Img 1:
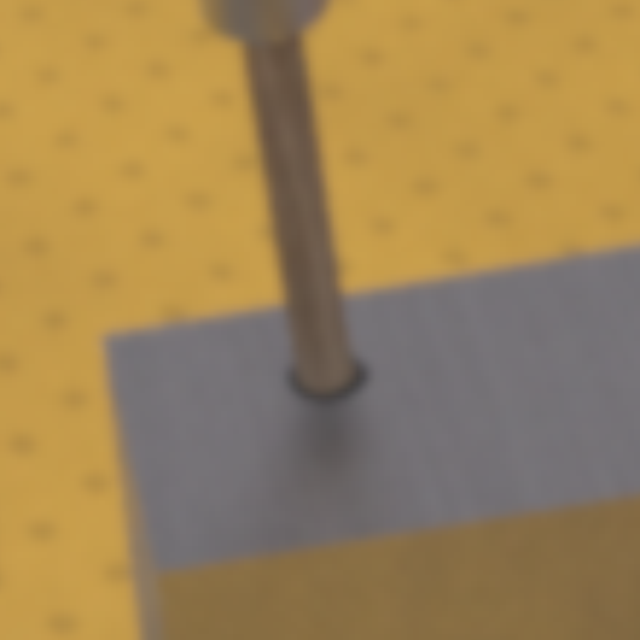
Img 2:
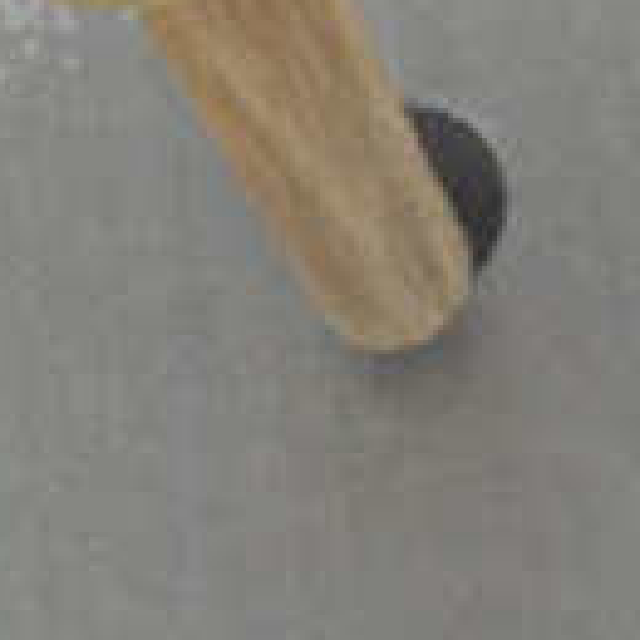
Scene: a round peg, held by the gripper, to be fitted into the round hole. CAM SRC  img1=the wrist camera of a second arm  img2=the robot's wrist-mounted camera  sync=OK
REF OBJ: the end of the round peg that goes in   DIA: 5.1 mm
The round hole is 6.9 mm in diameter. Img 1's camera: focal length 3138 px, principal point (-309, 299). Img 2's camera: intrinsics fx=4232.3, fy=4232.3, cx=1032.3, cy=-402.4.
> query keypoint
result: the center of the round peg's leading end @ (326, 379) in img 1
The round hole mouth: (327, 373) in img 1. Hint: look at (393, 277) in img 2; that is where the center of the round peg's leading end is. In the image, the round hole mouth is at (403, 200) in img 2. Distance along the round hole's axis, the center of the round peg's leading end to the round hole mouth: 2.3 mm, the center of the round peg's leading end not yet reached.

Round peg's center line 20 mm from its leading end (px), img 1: (297, 201)
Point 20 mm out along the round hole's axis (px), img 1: (315, 198)
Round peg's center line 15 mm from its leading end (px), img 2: (315, 134)
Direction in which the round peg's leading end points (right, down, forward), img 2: [0.01, 0.42, 0.91]
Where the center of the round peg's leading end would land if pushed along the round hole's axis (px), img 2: (399, 297)
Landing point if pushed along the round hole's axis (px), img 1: (327, 398)

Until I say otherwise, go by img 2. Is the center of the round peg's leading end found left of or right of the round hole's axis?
Left

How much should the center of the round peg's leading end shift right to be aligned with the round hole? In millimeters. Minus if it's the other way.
1.0

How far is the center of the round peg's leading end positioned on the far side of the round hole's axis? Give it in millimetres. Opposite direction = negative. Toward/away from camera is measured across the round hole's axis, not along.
-3.1

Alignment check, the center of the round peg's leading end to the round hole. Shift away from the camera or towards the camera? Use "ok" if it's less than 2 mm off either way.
Away

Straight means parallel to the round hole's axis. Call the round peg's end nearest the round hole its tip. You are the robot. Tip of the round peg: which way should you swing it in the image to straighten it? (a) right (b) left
b

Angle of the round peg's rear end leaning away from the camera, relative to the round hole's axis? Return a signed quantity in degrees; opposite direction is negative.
1

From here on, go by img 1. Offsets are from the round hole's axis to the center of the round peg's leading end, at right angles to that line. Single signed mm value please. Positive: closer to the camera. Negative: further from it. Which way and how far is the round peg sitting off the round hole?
3.3
